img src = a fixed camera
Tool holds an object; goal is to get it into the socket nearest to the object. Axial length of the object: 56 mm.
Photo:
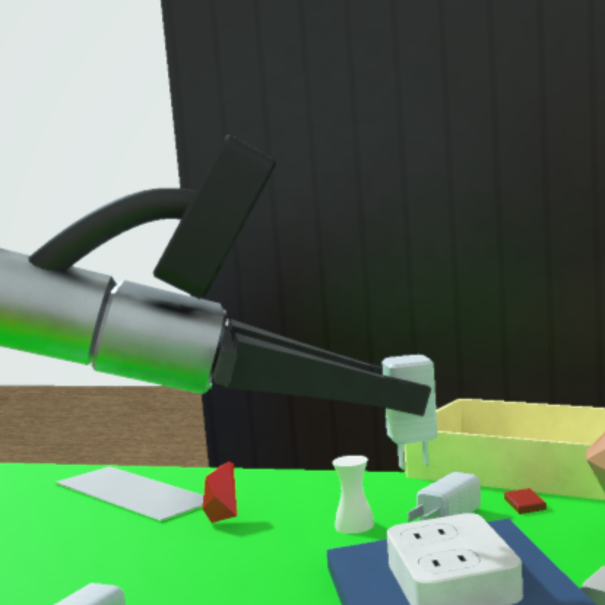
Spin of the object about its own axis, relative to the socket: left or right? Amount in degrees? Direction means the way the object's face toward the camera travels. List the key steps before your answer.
Across its leading end, its midline runs from [400, 468] to [427, 464]
Matched to the socket, that would run from [400, 468] to [427, 464]
So it's rolled about 0°
Final answer: 0°
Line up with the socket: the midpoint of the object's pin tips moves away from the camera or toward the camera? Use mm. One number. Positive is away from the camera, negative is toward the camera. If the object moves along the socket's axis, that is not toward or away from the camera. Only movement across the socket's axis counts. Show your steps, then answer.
Leading end at [414, 466], socket at [429, 533]
Gap along the axis ≈ 34.2 mm
Pushed straight in, it lands at [418, 529]
Its miss has a component of 5.1 px away from the camera
Scale that way ≈ 0.74 px/mm
Offset = 5.1 / 0.74 = 6.9 mm
Final answer: -6.9
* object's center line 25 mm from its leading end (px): [411, 418]
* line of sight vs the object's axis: 73°
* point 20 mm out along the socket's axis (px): [427, 496]
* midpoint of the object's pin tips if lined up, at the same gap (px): [425, 469]
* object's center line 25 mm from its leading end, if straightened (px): [411, 418]
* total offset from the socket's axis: 8.9 mm
